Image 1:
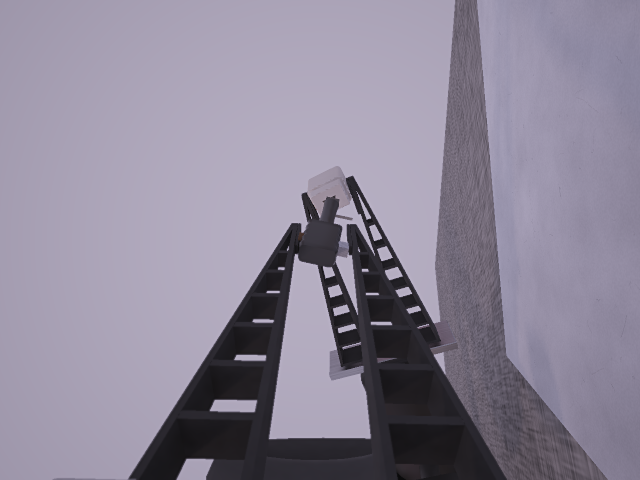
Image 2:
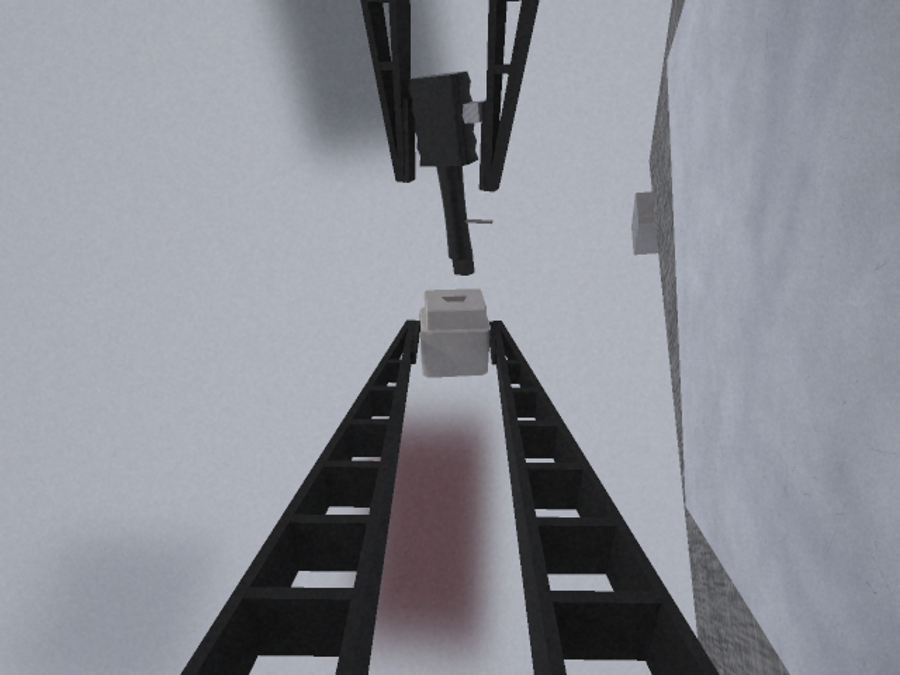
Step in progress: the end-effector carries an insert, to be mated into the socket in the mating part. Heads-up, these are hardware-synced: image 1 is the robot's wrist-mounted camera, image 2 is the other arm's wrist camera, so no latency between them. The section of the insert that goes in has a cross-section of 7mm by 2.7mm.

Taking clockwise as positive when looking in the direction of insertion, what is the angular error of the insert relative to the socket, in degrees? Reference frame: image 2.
36°

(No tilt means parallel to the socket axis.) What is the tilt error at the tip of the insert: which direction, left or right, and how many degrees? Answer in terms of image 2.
Right, 8°

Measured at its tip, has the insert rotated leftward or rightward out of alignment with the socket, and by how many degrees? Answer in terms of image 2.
Rightward, 8°

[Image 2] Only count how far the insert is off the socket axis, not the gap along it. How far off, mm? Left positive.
-2 mm

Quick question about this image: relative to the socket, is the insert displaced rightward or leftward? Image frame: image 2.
It's displaced rightward.

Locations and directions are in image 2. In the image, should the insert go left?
Yes

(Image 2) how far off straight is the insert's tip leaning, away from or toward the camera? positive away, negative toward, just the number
-3°

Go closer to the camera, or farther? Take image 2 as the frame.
Closer.

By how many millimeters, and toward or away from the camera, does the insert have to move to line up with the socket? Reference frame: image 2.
3 mm toward the camera.
